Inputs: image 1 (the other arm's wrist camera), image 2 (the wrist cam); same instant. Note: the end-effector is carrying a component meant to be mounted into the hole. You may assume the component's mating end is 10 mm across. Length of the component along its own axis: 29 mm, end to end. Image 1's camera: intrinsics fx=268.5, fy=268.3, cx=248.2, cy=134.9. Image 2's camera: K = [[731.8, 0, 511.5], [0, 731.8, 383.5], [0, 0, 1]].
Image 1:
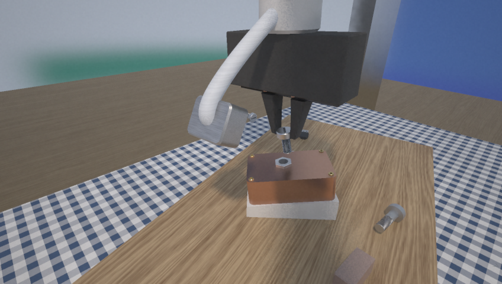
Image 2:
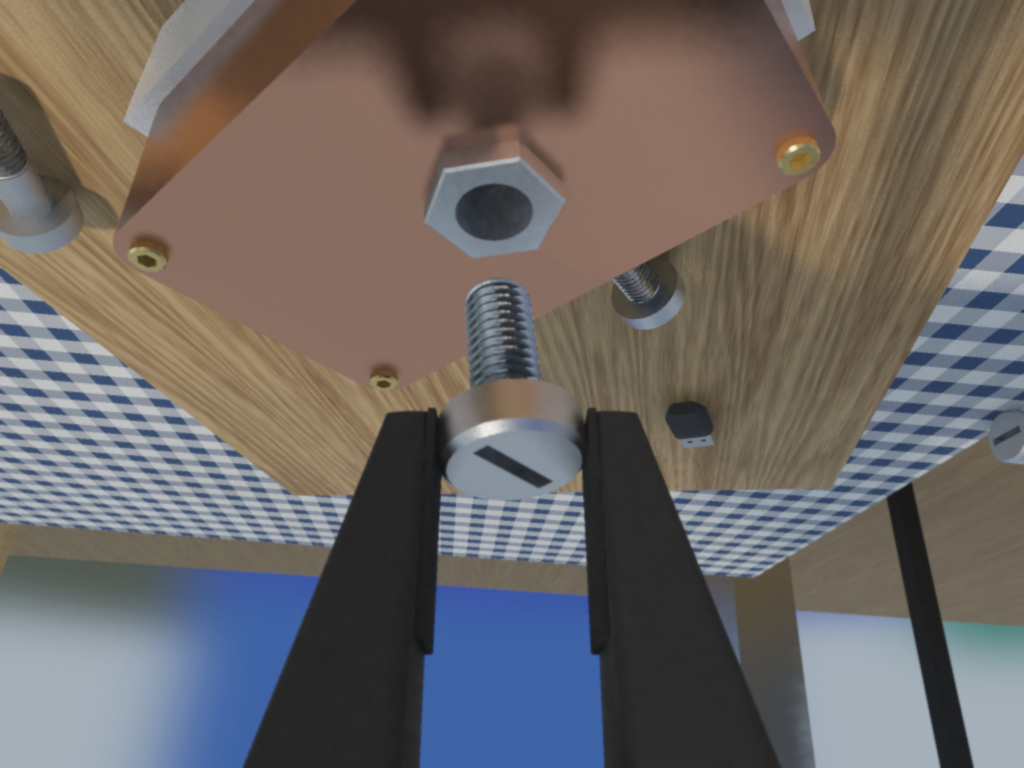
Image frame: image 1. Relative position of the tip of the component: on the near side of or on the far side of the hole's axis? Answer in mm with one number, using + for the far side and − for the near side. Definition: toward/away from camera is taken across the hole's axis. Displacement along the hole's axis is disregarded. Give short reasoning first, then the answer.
Image 1: tip at (287, 151), hole at (283, 161)
Image 2: tip at (497, 299), hole at (494, 213)
Let g be the gap along the axis, d the offset away from image 1's camera, and s the offset to the right in image 1
s ≈ 5.5 mm
In image 1 it looks 11.0 mm out along the axis: 0.85 g + 0.53 d - 0.01 s = 11.0
In image 2 it looks 0.0 mm across the axis (right is positive): 0.58 d - 0.82 s = 0.0
Solving: g = 8.2 mm, d = 7.8 mm
So: 7.8
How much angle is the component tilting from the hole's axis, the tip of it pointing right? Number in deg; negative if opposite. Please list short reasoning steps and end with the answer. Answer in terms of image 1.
Tip at (287, 151)
20 mm back along its center line: (285, 136)
If it were straight, that would be at (287, 136)
The difference has a component of 1.6 px left
At about 0.89 px/mm, that's 1.6 / 0.89 = 1.8 mm
Its back end leans asin(1.8 / 20) = 5° that way, so its tip points right
So: 5
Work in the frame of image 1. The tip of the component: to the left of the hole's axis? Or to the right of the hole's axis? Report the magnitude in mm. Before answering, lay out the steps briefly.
Tip at (287, 151), hole at (283, 161)
Gap along the axis ≈ 8.2 mm
Pushed straight in, it lands at (287, 157)
Its miss has a component of 4.7 px right
Scale that way ≈ 0.86 px/mm
Offset = 4.7 / 0.86 = 5.5 mm
So: 5.5 mm right
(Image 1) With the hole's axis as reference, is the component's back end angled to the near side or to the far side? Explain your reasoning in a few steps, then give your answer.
If it were straight, the component would be seen about 60° from end-on
It's seen about 58° from end-on
Its back end leans 60 - 58 = 2° to the near side, so its tip points to the far side
So: Near side
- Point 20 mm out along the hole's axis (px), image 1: (282, 146)
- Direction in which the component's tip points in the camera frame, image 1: [0.19, 0.87, 0.46]
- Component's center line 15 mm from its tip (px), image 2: (505, 379)
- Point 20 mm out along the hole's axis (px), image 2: (498, 325)
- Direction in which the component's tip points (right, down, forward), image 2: [-0.09, -0.79, 0.60]
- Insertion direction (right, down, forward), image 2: [-0.04, -0.84, 0.53]
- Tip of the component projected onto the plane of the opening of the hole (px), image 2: (495, 258)
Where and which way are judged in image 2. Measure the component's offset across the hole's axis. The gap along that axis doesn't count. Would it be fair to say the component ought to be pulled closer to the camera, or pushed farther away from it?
pulled
